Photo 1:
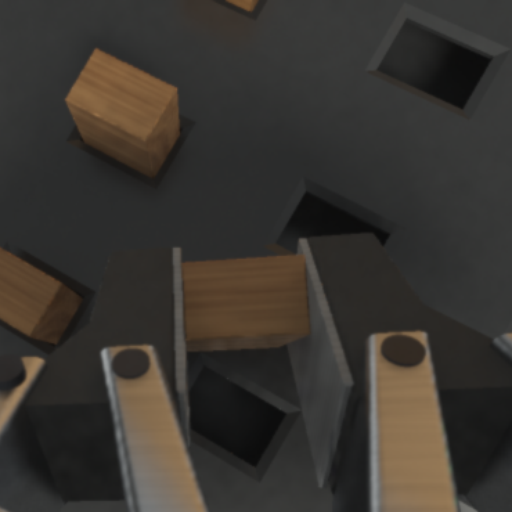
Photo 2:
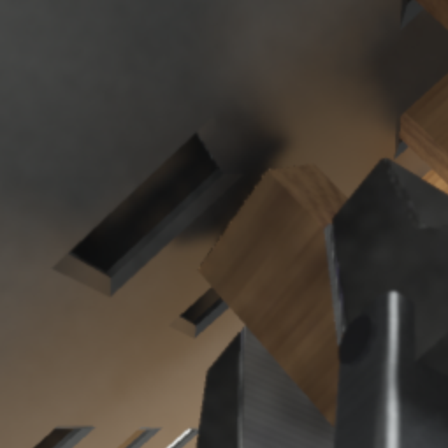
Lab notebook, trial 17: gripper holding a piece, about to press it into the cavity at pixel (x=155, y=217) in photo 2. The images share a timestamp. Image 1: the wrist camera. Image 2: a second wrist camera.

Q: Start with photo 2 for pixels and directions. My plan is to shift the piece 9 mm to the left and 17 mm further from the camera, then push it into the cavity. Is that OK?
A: Not yet. That move goes the wrong way. Turn the piece 33° clockwise, as seen from its tail end. Move the piece 9 mm to the left and 17 mm nearer to the camera. Then push it straight in.
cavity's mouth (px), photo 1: (229, 416)
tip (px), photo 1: (230, 321)
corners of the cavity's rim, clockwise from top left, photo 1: (204, 365), (288, 413), (256, 468), (172, 418)
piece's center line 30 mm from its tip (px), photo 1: (243, 298)
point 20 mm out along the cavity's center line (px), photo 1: (237, 424)
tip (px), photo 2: (253, 216)
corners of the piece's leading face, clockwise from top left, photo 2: (266, 168), (313, 162), (243, 255), (196, 268)
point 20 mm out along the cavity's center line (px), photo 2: (268, 347)
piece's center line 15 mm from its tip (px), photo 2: (328, 297)
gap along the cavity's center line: 2 mm
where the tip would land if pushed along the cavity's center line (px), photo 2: (244, 205)
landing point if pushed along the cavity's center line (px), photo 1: (229, 322)
